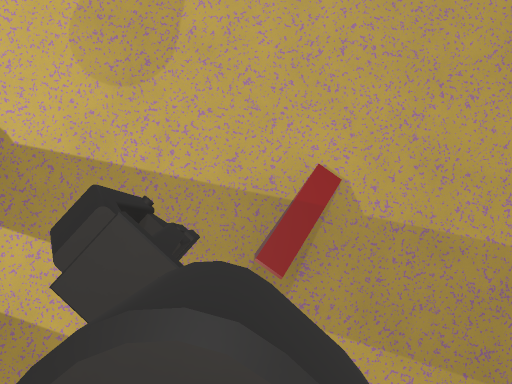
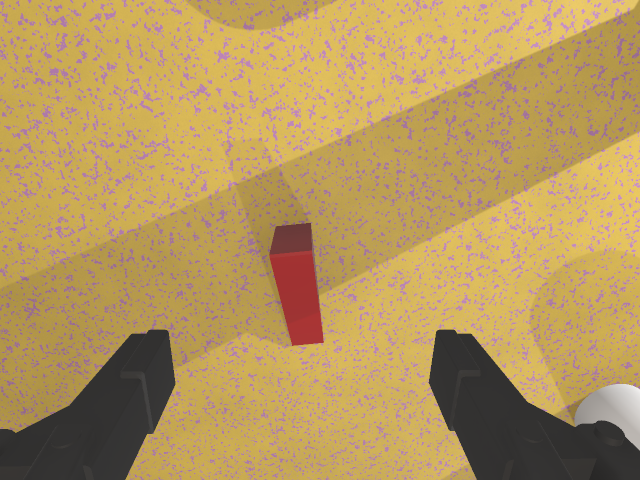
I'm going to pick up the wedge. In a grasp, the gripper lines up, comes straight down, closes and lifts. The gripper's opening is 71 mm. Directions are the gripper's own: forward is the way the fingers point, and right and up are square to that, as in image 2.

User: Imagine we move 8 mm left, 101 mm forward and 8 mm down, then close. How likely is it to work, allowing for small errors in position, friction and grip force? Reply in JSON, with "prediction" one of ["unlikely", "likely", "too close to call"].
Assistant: {"prediction": "too close to call"}

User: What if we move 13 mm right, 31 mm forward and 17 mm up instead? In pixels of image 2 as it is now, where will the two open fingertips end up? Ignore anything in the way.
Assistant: (236, 255) and (447, 257)

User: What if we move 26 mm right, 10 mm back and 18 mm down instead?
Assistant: (266, 438) and (528, 436)

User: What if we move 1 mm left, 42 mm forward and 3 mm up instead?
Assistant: (204, 278) and (395, 279)

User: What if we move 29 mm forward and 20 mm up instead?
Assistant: (194, 249) and (412, 250)

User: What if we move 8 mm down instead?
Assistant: (175, 380) and (428, 379)

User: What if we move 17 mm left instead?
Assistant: (109, 357) and (371, 357)
